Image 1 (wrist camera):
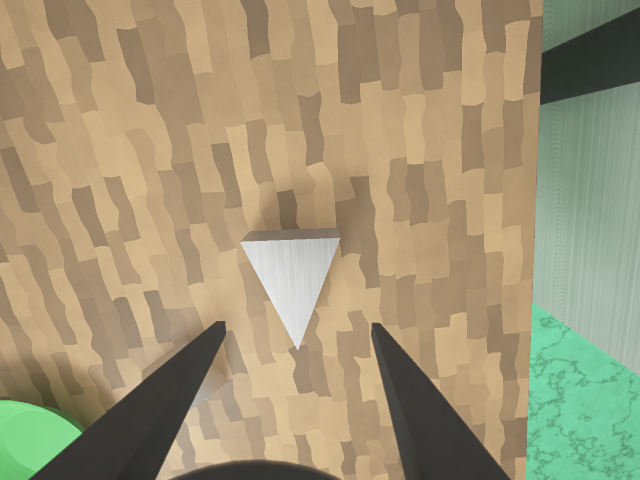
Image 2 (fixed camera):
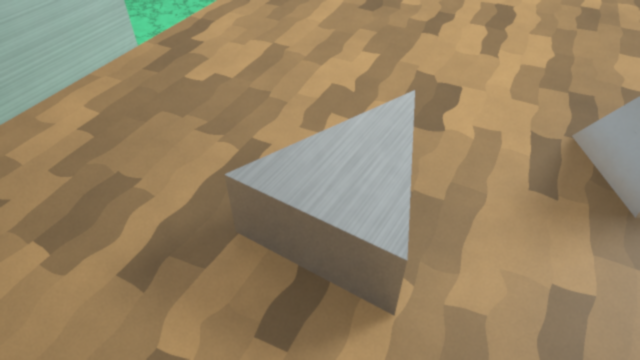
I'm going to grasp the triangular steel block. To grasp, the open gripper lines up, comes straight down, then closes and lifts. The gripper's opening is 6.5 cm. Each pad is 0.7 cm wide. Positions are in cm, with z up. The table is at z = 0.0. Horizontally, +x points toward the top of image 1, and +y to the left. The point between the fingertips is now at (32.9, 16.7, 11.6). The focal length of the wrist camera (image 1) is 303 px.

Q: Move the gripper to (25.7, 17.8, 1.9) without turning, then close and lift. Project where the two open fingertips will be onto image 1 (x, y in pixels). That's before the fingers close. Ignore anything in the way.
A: (256, 340) and (335, 341)

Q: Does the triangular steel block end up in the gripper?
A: No.
